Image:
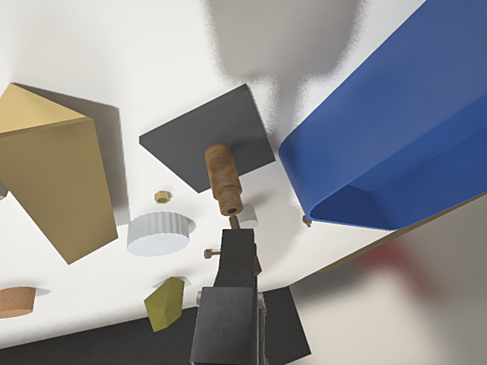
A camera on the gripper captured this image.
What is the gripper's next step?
Tilt the gripped round peg's rear end 2° left, pivoting on its tip. Shift the gripped round peg 0.5 mm right and 2.2 mm to the near side. Then push it straight in.
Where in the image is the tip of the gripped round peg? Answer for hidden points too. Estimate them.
(232, 217)
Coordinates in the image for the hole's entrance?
(232, 211)
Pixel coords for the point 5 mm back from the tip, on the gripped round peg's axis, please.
(235, 226)
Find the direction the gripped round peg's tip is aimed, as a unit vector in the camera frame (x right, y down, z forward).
[-0.28, -0.81, 0.52]
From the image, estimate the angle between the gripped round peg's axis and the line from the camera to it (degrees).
66
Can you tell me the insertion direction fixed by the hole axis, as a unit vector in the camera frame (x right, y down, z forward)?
[-0.24, -0.80, 0.55]
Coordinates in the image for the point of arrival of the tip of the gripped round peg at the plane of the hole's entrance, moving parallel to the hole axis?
(231, 213)
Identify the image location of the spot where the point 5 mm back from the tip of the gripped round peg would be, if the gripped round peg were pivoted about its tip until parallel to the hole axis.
(234, 226)
